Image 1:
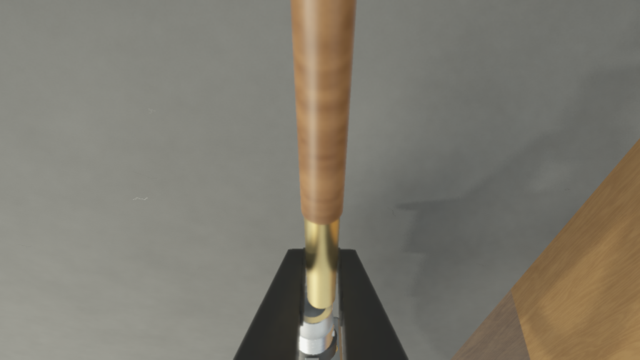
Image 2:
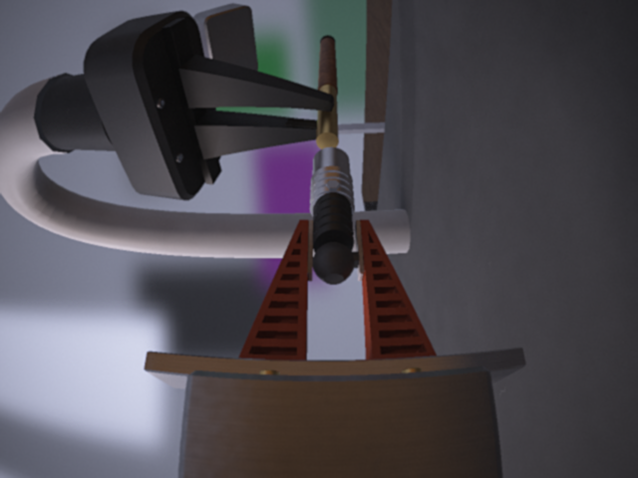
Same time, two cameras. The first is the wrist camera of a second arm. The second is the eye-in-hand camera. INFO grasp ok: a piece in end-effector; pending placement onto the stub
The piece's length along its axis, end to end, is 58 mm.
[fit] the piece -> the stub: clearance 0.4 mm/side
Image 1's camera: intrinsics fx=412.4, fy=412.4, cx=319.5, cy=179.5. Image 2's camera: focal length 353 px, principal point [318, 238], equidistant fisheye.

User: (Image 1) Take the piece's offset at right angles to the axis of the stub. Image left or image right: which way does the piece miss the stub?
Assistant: Image left
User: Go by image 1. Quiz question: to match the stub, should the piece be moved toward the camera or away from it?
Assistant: Toward it
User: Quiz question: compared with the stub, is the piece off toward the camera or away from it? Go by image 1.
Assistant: Away from it
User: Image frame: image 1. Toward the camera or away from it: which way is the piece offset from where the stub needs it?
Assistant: Away
